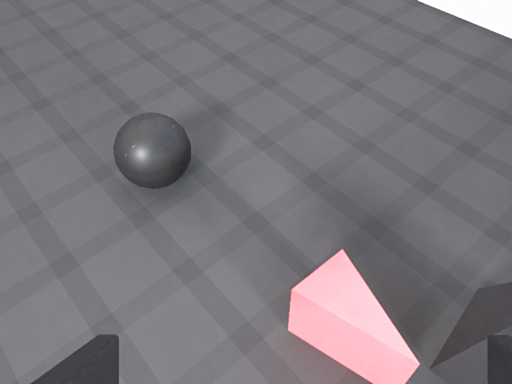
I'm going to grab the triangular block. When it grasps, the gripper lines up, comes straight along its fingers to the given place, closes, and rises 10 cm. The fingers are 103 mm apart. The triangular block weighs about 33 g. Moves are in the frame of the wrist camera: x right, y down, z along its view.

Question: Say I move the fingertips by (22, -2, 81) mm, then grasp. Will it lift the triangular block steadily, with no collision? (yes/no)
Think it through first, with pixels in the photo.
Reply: Open fingertips: (220, 297) and (441, 296)
Their height above the table: 25 mm
Way in: clear.
The fingers overlap it by 32 mm from their tips.
Width at the pads: 40 mm
Once gripped, the pads press on it head-on.
Weight: about 33 g
Center of mass: (341, 318)
The pads can hold that.
Answer: yes
